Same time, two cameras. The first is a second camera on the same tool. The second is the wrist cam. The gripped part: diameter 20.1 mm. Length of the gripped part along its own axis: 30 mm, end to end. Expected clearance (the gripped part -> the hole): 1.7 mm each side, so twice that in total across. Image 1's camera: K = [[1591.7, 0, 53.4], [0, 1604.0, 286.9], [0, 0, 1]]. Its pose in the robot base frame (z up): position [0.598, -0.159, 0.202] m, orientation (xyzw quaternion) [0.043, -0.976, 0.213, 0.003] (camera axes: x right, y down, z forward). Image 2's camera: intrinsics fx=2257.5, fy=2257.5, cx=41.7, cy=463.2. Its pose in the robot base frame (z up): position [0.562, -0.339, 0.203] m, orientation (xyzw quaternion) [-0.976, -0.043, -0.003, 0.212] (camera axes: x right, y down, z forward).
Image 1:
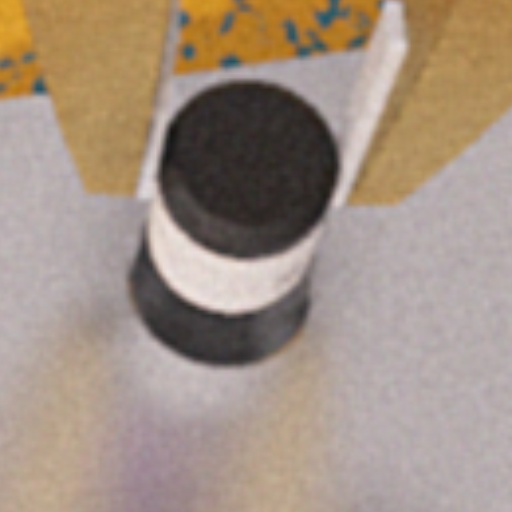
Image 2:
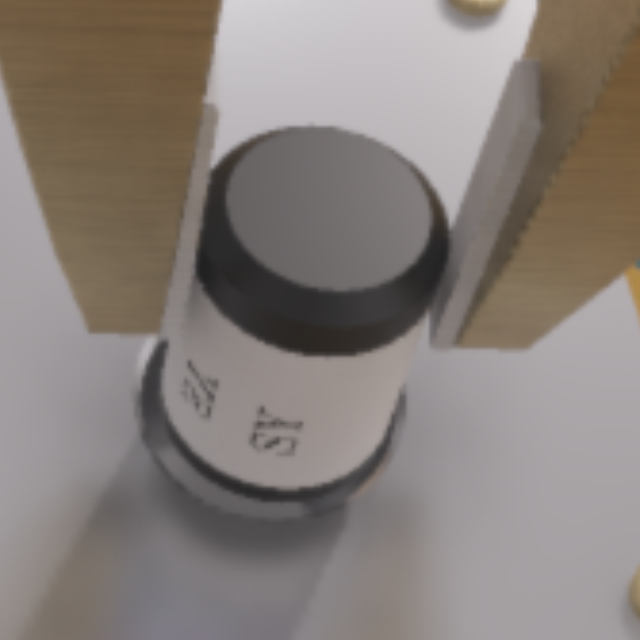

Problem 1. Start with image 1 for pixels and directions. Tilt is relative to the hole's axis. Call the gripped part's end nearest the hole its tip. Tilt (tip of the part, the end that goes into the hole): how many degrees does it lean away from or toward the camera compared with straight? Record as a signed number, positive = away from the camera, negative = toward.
8°

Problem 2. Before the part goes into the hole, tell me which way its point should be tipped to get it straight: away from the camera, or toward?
Toward

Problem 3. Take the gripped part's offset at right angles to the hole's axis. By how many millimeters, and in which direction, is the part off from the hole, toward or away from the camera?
3 mm away from the camera

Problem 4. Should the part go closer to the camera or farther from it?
Closer

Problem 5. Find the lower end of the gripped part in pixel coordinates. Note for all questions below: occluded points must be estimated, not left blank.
(228, 243)

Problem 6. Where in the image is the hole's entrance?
(222, 278)

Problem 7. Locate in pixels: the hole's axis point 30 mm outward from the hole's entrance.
(255, 163)

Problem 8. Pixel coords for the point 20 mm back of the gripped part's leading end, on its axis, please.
(242, 188)

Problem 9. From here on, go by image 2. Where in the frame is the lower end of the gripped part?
(268, 418)

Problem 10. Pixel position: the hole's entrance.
(269, 397)

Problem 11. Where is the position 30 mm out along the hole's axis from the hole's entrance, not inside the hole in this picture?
(313, 229)

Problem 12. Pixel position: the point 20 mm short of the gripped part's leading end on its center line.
(307, 284)

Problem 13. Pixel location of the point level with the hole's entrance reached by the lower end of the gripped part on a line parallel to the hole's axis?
(265, 431)

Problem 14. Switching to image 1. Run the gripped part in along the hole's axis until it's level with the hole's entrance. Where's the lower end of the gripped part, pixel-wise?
(225, 253)
